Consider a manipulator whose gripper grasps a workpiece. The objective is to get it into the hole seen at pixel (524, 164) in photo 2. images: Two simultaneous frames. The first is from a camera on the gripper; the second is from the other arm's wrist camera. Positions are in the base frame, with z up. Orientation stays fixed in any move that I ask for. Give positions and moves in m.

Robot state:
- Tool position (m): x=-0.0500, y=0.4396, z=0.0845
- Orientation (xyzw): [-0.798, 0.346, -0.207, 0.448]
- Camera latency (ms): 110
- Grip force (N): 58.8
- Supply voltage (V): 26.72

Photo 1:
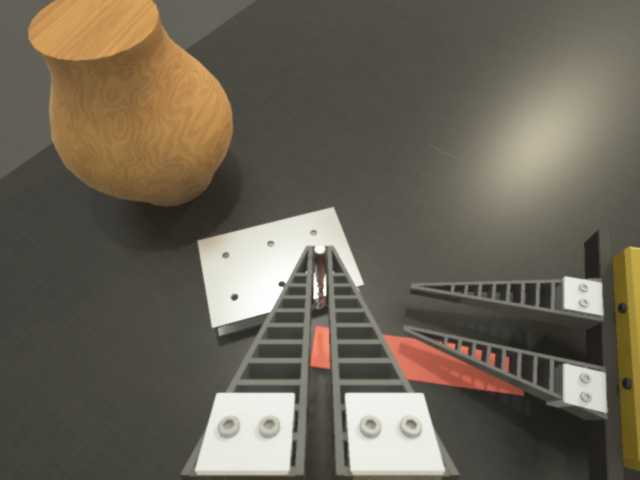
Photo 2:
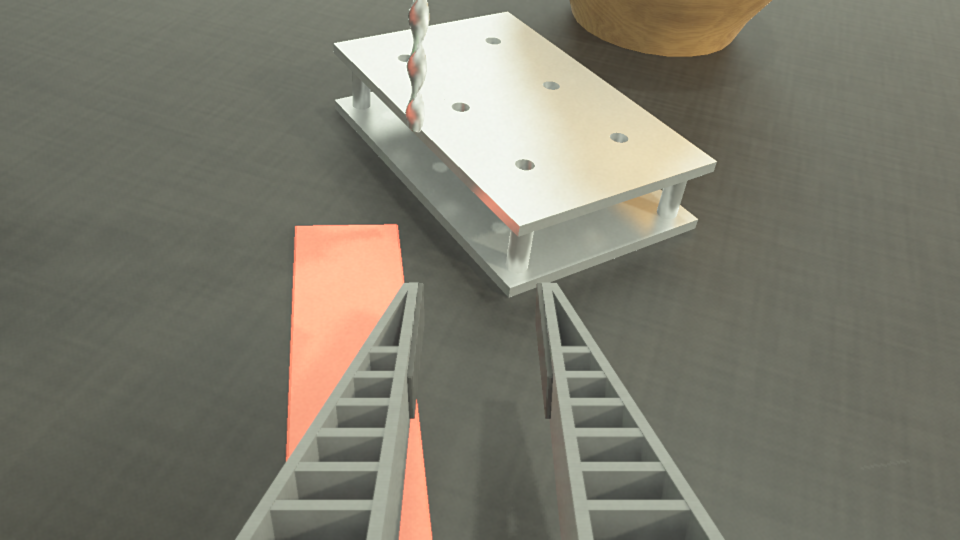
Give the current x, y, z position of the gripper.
x=-0.0500, y=0.4396, z=0.0845
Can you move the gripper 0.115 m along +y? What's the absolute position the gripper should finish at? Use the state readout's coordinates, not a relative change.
x=-0.0500, y=0.5546, z=0.0845
